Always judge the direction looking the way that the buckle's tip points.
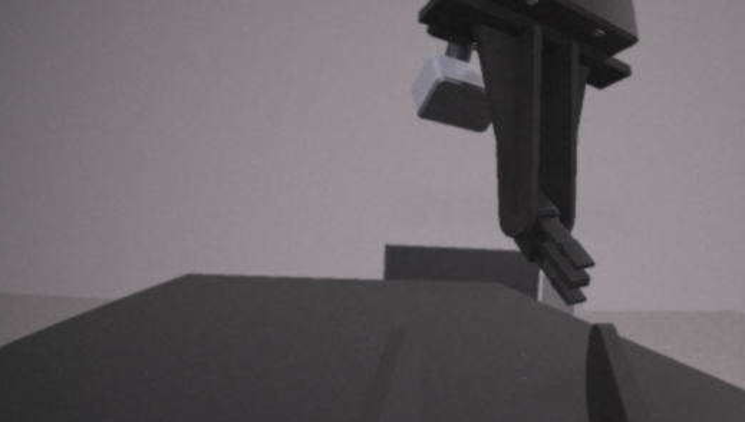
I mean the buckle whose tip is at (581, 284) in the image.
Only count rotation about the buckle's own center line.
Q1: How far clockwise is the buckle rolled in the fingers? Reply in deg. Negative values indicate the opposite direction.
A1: 20
